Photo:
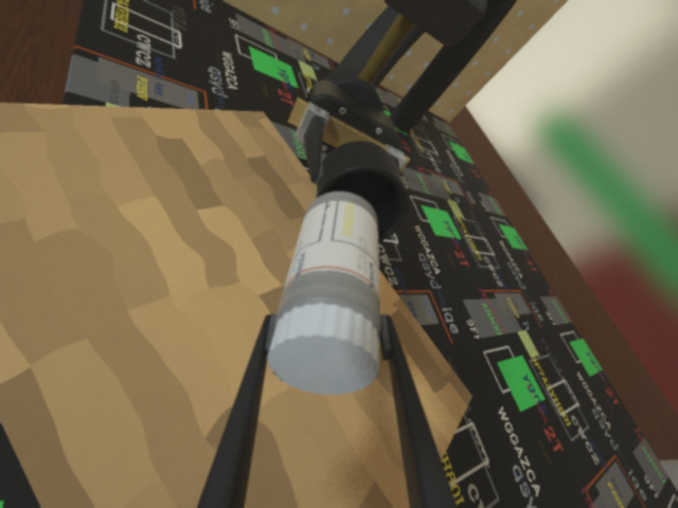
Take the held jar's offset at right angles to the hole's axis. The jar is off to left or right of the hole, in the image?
Left

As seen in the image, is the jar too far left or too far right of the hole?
Too far left

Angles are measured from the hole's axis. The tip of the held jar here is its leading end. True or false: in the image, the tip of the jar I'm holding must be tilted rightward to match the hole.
False

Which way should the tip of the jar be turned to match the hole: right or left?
Left

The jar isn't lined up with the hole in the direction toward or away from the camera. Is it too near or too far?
Too near

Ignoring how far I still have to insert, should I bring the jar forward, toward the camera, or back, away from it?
I should bring it back.

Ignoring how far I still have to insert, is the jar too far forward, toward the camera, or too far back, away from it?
It's too far forward.
